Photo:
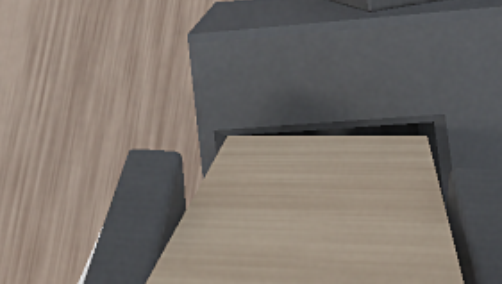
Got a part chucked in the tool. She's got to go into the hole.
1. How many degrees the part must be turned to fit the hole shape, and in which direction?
2° counterclockwise
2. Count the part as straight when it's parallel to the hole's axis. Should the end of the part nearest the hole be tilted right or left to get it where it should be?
left
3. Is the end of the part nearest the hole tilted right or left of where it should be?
right
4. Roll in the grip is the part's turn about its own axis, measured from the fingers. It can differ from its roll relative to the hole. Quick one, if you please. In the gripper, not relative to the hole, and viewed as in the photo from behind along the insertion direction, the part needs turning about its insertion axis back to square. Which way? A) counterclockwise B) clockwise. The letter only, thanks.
B
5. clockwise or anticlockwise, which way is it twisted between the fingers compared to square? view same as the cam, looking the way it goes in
anticlockwise
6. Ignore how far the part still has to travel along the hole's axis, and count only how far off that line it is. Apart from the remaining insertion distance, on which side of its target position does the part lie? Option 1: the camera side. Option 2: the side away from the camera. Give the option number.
1
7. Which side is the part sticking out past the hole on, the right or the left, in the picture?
left
